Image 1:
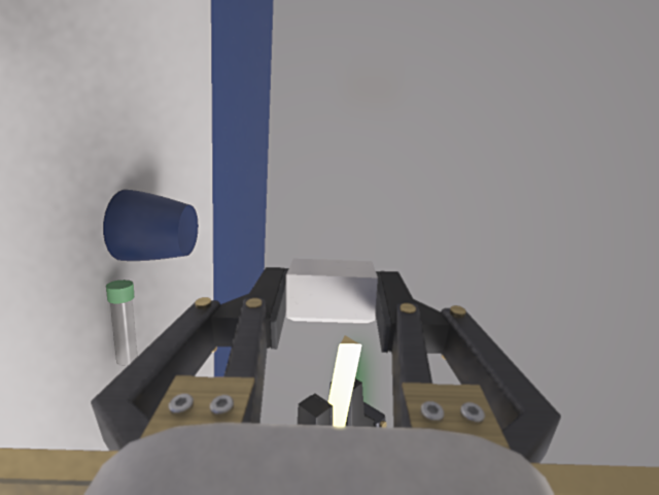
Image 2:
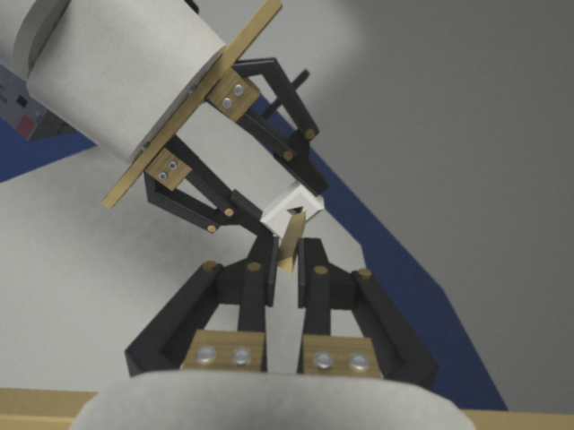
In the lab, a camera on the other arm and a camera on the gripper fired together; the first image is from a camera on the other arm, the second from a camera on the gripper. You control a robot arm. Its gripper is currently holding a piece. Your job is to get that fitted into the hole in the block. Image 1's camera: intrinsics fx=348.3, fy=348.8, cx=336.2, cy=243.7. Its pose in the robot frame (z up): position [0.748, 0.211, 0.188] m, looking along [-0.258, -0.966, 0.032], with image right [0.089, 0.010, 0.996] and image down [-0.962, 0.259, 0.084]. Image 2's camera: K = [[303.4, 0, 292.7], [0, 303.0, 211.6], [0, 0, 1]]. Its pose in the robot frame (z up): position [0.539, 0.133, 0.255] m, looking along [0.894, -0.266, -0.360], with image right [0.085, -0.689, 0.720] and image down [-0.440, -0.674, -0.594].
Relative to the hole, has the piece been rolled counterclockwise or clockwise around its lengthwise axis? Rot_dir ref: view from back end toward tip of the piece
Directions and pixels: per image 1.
Counterclockwise
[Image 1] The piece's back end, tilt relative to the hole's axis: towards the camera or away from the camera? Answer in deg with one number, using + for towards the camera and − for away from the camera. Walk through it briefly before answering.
Tip at (348, 341)
30 mm back along its center line: (335, 406)
If it were straight, that would be at (345, 405)
The difference has a component of 2.5 px towards the camera
At about 1.69 px/mm, that's 2.5 / 1.69 = 1.5 mm
Its back end leans asin(1.5 / 30) = 3° that way, so its tip points away from the camera
=> 3
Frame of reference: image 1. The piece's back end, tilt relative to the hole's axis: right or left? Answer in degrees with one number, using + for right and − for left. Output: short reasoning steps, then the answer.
Tip at (348, 341)
30 mm back along its center line: (335, 406)
If it were straight, that would be at (345, 405)
The difference has a component of 9.5 px left
At about 2.4 px/mm, that's 9.5 / 2.4 = 4.0 mm
Its back end leans asin(4.0 / 30) = 8° that way, so its tip points right
=> -8
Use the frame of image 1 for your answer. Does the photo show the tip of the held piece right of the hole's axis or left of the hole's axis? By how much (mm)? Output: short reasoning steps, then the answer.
Tip at (348, 341), hole at (340, 313)
Gap along the axis ≈ 12.0 mm
Pushed straight in, it lands at (349, 313)
Its miss has a component of 9.9 px right
Scale that way ≈ 2.58 px/mm
Offset = 9.9 / 2.58 = 3.8 mm
=> 3.8 mm right
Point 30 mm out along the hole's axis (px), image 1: (337, 380)
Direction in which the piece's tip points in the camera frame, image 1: [0.17, -0.96, -0.21]
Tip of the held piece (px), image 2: (300, 217)
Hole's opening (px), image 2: (296, 212)
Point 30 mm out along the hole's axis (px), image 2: (293, 239)
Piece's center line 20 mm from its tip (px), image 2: (294, 238)
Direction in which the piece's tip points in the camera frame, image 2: [0.17, -0.46, 0.87]
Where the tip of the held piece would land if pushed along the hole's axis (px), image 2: (301, 208)
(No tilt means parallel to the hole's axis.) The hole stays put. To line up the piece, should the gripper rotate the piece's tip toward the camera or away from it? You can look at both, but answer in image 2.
Rotate the tip 4° away from the camera.
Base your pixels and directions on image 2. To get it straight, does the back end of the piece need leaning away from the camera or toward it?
Toward the camera
